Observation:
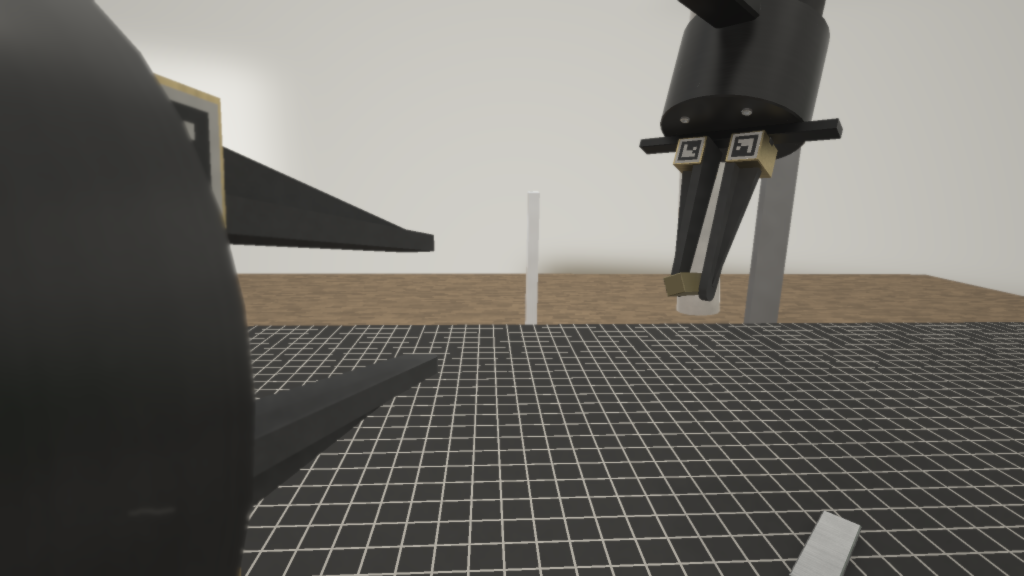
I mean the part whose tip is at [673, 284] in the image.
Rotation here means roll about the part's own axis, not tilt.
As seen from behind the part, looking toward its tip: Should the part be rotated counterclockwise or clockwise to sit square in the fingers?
Counterclockwise
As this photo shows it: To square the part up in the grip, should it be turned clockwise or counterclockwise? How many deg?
21.7° clockwise
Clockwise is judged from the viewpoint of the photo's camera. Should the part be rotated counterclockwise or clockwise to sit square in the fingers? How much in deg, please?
21.7° clockwise
